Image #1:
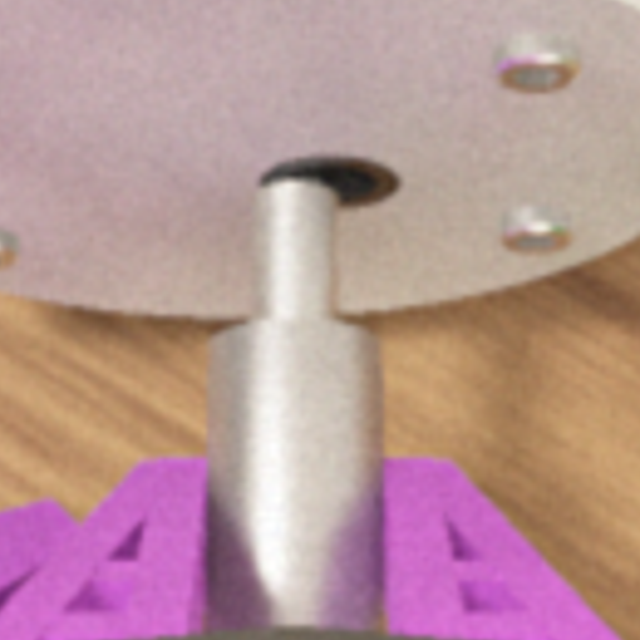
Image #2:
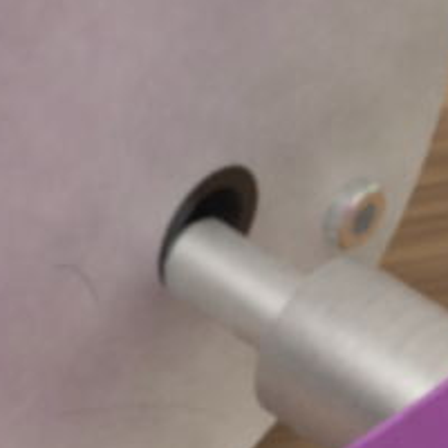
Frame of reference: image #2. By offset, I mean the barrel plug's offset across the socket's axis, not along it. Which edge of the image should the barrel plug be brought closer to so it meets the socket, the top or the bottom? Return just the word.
top
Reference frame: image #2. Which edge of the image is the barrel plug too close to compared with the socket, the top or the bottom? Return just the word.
bottom
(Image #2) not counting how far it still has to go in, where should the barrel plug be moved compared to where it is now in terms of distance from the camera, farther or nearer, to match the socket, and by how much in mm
farther, 1.2 mm
